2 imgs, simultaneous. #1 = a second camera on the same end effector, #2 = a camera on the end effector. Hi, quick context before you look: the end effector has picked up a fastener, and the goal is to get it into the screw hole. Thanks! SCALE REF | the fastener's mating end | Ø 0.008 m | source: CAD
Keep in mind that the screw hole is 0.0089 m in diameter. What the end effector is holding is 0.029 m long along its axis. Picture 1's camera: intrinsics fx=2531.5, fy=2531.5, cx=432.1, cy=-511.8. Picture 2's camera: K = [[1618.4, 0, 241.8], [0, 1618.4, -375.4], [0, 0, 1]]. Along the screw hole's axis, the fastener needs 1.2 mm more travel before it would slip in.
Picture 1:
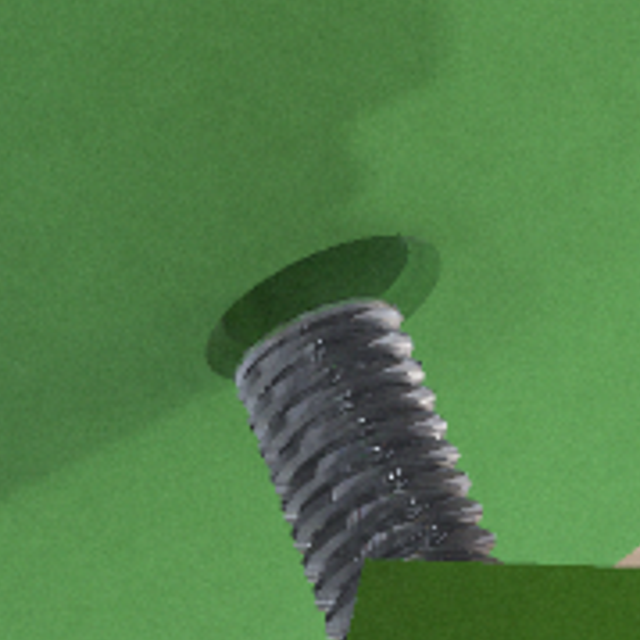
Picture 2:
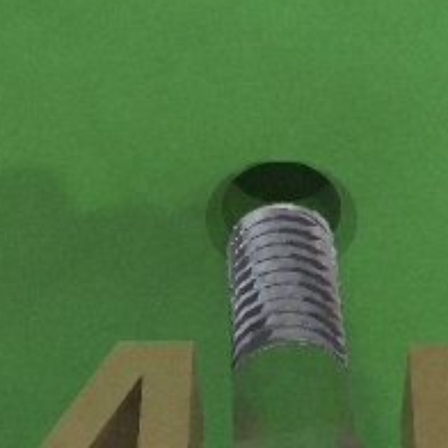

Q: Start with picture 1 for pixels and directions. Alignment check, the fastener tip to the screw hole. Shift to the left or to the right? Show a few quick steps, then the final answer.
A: Tip at (314, 341), screw hole at (325, 310)
Gap along the axis ≈ 1.2 mm
Pushed straight in, it lands at (305, 317)
Its miss has a component of 21.1 px to the left
Scale that way ≈ 22.98 px/mm
Offset = 21.1 / 22.98 = 0.9 mm
Answer: Right
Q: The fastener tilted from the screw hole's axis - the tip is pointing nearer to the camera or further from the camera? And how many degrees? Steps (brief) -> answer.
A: If it were straight, the fastener would be seen about 66° from end-on
It's seen about 69° from end-on
Its tail end leans 69 - 66 = 3° further from the camera, so its tip points nearer to the camera
Answer: 3 deg nearer
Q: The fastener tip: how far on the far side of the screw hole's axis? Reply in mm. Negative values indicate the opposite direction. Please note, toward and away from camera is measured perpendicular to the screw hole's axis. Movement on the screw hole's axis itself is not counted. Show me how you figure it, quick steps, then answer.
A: Picture 1: tip at (314, 341), screw hole at (325, 310)
Picture 2: tip at (281, 242), screw hole at (281, 220)
Let g be the gap along the axis, d the offset away from picture 1's camera, and s the offset to the right in picture 1
s ≈ -0.9 mm
In picture 1 it looks 1.0 mm out along the axis: 0.91 g + 0.41 d = 1.0
In picture 2 it looks 0.0 mm across the axis (right is positive): 0.98 d - 0.18 s = 0.0
Solving: g = 1.2 mm, d = -0.2 mm
Answer: -0.2
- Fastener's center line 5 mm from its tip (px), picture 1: (356, 447)
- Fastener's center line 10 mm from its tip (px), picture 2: (288, 348)
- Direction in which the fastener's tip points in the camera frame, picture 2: [-0.03, -0.36, 0.93]
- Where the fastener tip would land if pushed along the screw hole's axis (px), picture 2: (281, 230)
